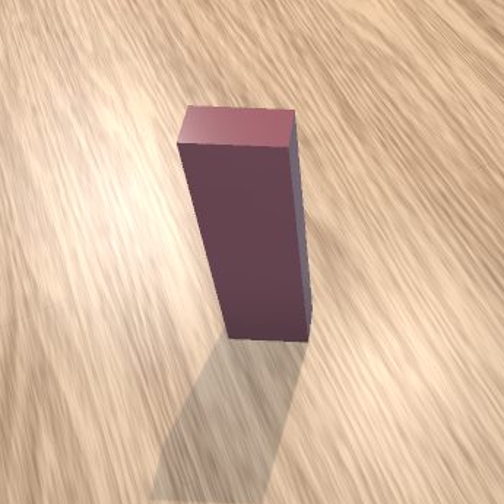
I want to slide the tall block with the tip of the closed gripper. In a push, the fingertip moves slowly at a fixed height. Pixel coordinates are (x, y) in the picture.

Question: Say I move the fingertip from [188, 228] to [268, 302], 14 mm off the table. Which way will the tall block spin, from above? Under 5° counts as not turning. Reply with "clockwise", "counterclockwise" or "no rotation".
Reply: counterclockwise
